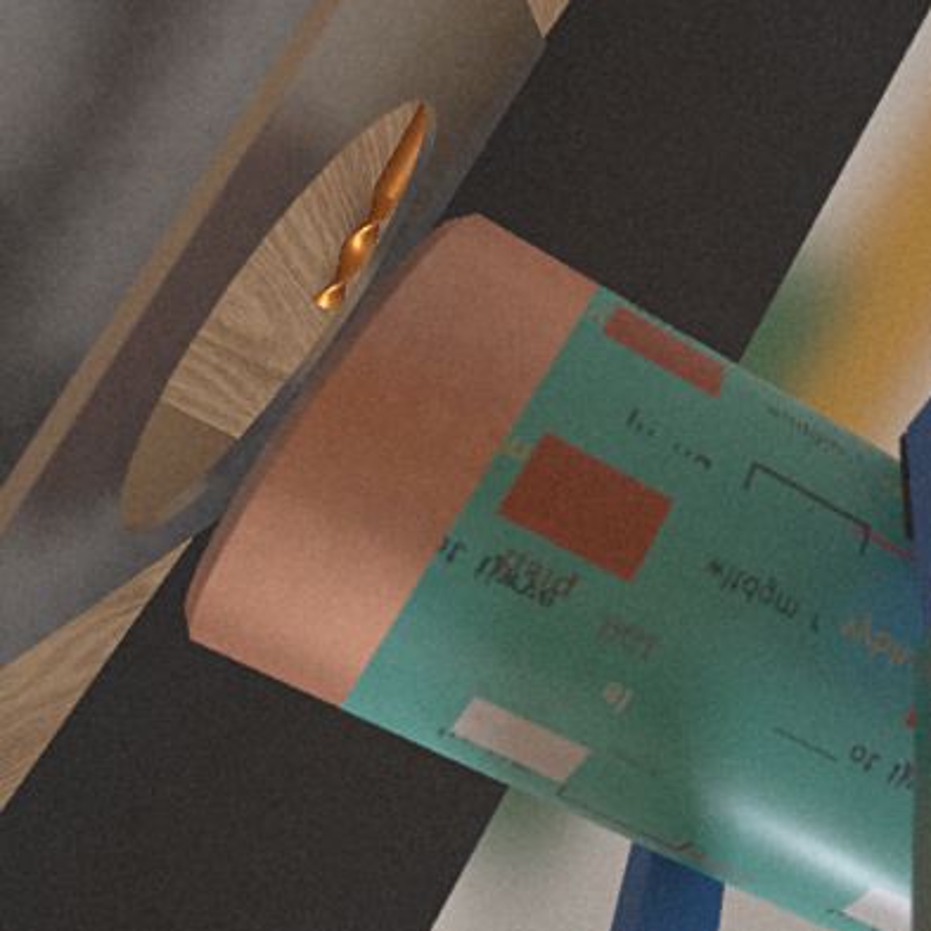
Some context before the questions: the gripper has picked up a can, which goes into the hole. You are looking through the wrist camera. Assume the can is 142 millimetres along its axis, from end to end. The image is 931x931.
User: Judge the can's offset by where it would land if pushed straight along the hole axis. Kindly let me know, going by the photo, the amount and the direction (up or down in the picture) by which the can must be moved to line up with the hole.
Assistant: Up, 9.0 mm
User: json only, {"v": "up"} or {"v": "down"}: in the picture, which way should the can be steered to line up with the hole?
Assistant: {"v": "up"}
